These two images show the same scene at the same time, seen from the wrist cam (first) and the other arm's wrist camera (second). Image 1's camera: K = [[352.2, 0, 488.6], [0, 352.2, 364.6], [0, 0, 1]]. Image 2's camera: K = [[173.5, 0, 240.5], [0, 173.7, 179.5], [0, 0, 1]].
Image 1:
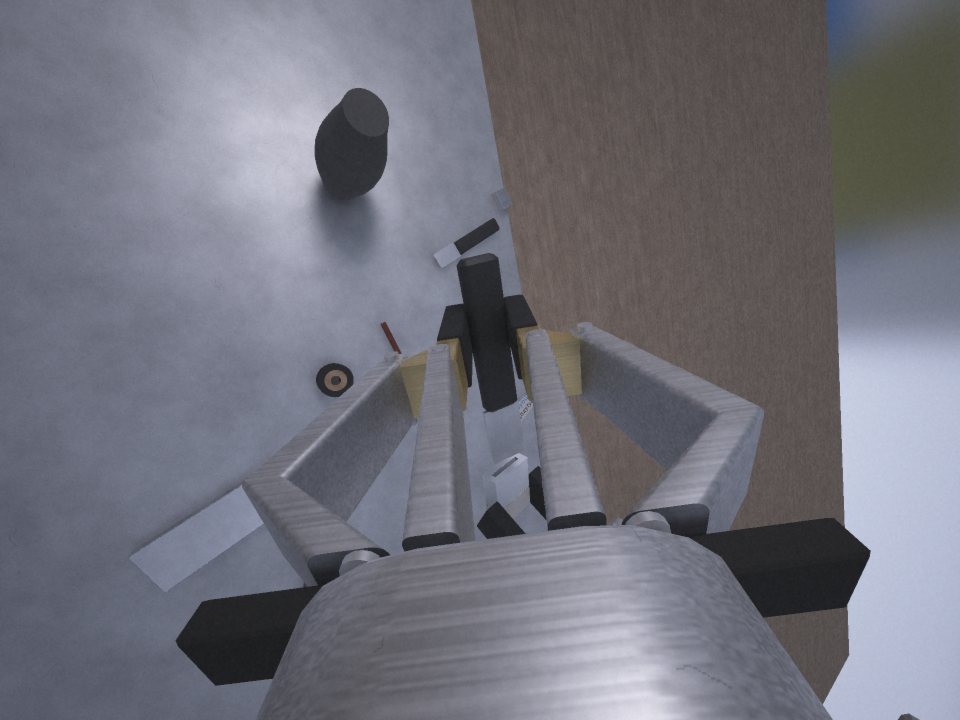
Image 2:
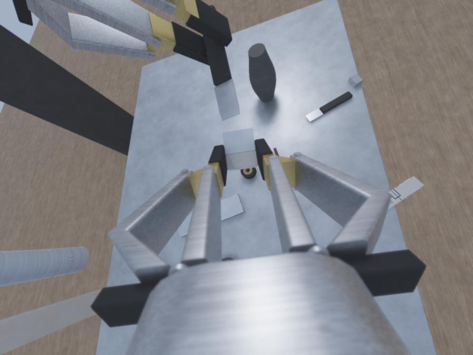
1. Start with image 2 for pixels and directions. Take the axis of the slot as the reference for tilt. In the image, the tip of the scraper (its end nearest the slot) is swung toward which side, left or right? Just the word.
right
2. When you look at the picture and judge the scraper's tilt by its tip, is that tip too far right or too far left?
The tip is too far right.
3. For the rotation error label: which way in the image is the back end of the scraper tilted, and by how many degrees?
Left, 4°
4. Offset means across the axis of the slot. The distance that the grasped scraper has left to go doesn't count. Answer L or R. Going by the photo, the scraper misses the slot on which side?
L
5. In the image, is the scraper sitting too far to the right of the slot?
No
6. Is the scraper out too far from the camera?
No
